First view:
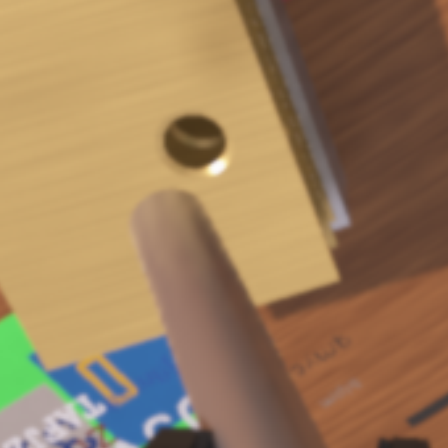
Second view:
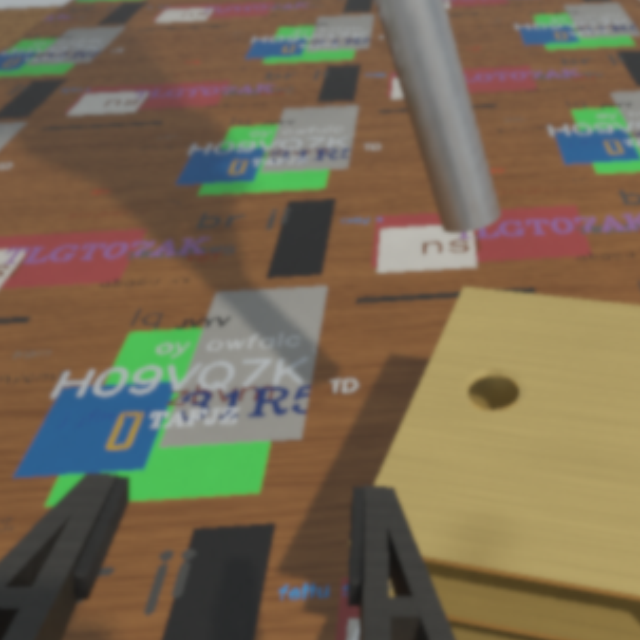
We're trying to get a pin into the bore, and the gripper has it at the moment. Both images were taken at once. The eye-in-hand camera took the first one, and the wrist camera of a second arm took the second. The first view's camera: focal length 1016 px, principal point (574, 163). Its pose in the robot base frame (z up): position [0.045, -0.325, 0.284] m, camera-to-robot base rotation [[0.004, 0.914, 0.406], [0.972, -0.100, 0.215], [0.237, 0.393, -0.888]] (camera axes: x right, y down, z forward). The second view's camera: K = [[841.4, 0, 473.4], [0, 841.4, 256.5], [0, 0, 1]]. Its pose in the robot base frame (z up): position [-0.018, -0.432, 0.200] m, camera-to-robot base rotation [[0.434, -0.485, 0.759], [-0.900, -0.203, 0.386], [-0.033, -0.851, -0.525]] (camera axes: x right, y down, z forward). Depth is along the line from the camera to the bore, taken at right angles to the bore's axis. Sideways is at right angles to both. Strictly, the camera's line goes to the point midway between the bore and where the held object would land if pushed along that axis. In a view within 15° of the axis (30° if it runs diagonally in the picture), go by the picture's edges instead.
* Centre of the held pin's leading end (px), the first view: (169, 222)
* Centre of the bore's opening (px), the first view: (194, 143)
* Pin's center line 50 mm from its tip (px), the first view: (236, 378)
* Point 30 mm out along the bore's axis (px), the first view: (180, 199)
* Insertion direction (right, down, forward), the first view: [-0.24, -0.39, 0.89]
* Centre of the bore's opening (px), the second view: (493, 389)
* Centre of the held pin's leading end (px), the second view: (471, 220)
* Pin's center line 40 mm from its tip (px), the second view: (421, 43)
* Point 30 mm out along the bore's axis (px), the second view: (491, 294)
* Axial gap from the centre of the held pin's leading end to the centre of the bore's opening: 53 mm
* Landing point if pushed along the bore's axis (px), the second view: (478, 402)
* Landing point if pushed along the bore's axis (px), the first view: (196, 118)
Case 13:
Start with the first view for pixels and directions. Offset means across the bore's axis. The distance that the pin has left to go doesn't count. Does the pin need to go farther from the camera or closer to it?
Farther from the camera, by 6 mm.
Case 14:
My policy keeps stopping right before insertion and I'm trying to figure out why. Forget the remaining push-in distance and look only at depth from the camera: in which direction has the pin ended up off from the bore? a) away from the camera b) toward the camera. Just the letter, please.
b
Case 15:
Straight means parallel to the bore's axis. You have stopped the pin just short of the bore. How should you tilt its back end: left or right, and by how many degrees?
Left, 16°
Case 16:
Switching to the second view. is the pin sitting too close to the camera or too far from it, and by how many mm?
too close to the camera, 5 mm
